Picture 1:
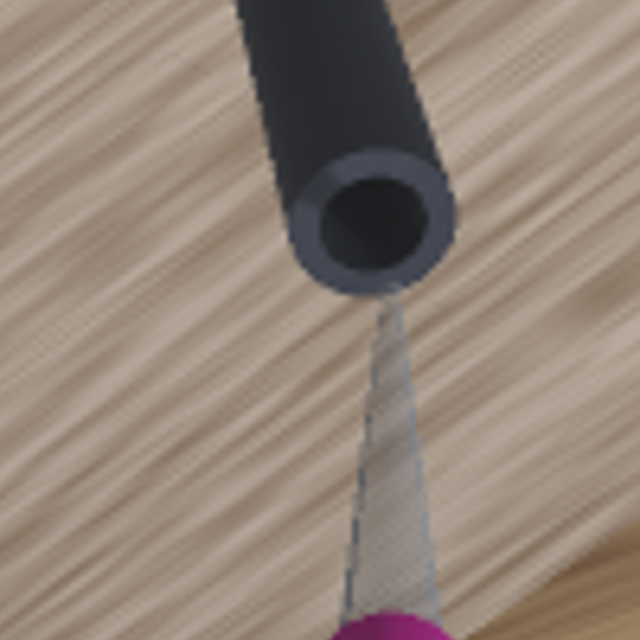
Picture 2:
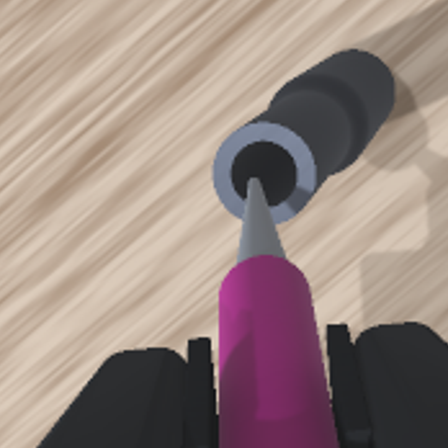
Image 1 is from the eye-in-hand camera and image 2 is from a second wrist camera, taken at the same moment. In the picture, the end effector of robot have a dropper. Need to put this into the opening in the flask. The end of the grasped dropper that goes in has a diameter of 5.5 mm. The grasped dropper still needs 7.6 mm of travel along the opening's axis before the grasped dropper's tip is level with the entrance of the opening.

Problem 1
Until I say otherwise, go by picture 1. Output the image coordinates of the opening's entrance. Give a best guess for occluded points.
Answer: (373, 224)
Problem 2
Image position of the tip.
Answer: (390, 289)
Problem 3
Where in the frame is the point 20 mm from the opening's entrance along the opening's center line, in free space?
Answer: (424, 400)
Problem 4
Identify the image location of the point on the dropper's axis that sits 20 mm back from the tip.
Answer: (390, 450)
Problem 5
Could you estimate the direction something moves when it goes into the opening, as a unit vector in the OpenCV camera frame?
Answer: [-0.16, -0.39, 0.91]
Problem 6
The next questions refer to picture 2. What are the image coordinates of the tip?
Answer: (254, 182)
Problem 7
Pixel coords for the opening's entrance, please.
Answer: (264, 174)
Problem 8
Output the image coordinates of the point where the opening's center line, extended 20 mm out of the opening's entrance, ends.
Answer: (235, 201)
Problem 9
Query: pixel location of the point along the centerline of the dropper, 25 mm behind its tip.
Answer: (260, 245)
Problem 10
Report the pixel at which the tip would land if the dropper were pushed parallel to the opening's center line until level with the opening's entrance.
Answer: (264, 172)
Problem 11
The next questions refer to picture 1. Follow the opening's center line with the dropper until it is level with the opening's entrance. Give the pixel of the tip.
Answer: (372, 226)
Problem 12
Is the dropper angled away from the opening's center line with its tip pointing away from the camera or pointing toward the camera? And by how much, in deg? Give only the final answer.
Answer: Away, 8.5 deg
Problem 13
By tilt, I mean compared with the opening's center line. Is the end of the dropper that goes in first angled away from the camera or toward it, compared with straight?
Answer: away
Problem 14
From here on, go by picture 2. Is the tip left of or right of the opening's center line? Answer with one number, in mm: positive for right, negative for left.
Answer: 0.0
